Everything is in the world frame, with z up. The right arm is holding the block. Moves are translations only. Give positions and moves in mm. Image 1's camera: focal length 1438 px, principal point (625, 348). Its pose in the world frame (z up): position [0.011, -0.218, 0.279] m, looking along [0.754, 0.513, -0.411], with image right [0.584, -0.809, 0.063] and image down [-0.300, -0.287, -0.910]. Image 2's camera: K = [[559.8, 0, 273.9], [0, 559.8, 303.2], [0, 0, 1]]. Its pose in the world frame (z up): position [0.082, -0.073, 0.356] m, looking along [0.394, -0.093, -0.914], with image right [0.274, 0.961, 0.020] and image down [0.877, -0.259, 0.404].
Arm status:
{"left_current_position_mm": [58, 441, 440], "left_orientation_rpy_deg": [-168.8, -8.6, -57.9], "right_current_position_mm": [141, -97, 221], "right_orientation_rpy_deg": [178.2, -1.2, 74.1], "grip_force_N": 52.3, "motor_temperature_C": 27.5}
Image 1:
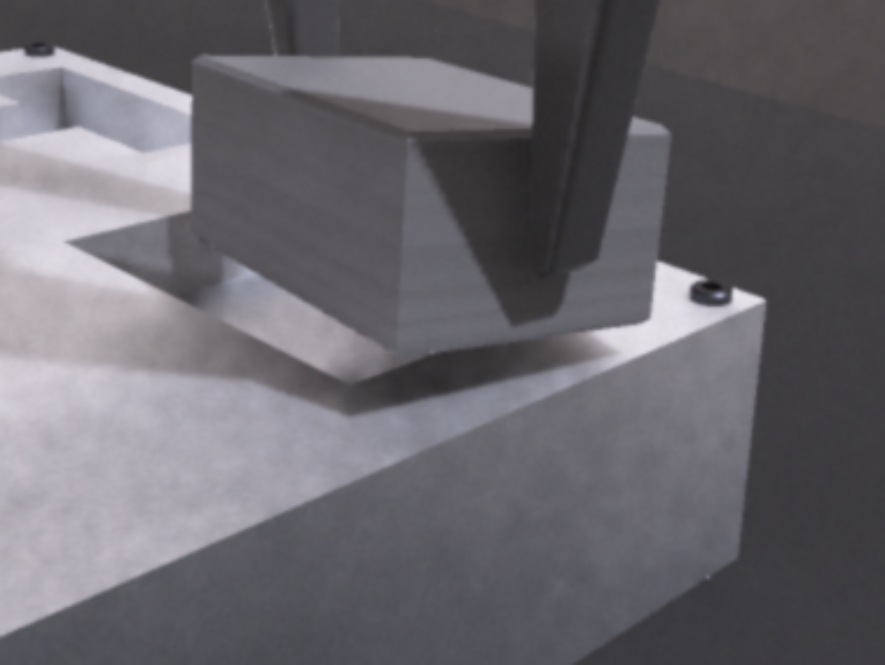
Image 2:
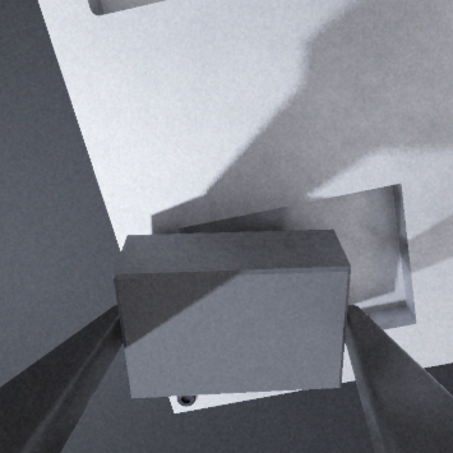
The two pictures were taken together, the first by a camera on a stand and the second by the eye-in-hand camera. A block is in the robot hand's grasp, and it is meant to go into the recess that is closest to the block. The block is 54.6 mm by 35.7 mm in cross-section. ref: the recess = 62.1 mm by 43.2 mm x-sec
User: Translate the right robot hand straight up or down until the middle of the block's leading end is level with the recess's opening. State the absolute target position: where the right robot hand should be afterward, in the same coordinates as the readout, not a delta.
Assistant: [141, -97, 216]
